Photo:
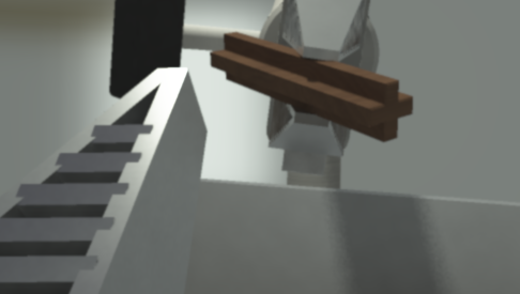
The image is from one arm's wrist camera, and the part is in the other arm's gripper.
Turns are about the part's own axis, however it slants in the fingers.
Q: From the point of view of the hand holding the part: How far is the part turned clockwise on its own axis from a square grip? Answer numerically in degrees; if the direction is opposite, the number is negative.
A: 11

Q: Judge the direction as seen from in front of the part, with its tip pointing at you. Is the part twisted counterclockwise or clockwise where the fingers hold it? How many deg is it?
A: 11° counterclockwise

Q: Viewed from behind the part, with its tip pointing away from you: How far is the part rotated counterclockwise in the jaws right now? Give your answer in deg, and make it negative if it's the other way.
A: -11

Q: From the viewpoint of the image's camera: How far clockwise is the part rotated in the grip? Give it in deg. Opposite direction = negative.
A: -11
